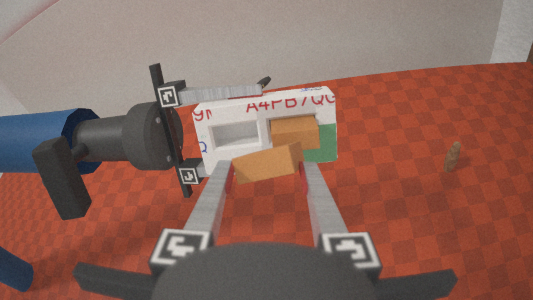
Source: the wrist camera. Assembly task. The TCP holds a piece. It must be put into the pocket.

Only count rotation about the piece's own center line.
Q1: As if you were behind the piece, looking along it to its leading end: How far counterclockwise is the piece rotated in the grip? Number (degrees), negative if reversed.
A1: 15.1
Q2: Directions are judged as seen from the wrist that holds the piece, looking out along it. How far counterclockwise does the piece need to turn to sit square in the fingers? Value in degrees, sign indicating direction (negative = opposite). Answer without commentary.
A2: -15.1
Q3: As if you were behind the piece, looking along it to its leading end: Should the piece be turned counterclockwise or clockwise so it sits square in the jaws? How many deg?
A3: 15.1° clockwise
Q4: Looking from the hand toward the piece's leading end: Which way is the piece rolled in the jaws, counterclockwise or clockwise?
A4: counterclockwise
